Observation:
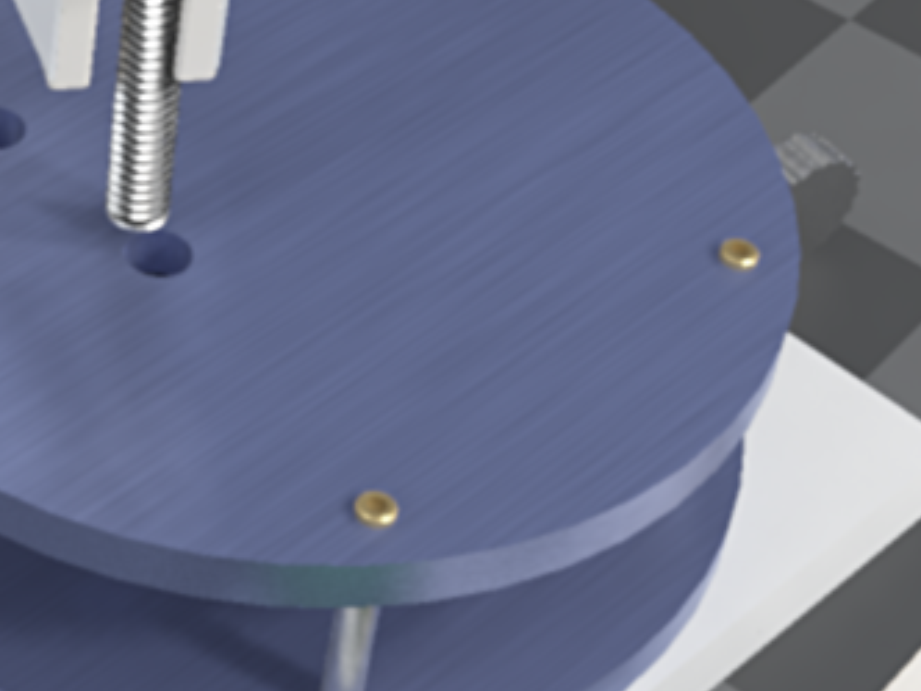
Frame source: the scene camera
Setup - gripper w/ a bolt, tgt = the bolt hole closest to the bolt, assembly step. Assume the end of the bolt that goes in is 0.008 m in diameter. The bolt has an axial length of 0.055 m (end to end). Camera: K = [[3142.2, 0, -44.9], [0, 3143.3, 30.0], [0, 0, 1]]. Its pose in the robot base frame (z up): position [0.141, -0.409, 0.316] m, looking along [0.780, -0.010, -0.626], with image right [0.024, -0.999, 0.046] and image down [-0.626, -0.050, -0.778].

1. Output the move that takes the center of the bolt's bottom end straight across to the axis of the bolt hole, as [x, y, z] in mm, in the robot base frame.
[-3.6, -2.8, 0.0]
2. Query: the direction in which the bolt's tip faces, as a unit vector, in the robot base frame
[0.00, -0.02, -1.00]
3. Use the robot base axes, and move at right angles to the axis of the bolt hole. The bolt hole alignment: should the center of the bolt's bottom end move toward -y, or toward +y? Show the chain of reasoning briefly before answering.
Move to the right ≈ 3.2 mm, along [-0.10, -0.99, 0.00]
Move further from the camera ≈ -3.3 mm, along [0.99, -0.10, 0.00]
y: 3.2 × -0.99 + -3.3 × -0.1 = -2.8 mm
So: -y
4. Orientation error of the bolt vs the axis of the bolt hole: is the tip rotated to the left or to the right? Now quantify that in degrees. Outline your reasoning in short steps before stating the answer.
Tip at [137, 211]
30 mm back along its center line: [153, 22]
If it were straight, that would be at [158, 22]
The difference has a component of 4.3 px to the left
At about 8.53 px/mm, that's 4.3 / 8.53 = 0.5 mm
Its back end leans asin(0.5 / 30) = 1° that way, so its tip points to the right
So: right, 1 degree
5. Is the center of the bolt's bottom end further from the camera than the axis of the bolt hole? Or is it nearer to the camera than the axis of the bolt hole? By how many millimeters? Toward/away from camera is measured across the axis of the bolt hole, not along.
further, 3.3 mm
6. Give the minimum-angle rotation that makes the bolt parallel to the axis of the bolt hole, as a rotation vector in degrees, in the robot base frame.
[1, 0, 0]
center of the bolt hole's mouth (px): [158, 253]
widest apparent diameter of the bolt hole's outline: 69 px
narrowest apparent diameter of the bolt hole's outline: 47 px
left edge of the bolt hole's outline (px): [124, 249]
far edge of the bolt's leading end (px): [139, 191]
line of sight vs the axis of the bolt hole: 48 degrees
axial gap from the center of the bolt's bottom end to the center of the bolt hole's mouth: 3.4 mm
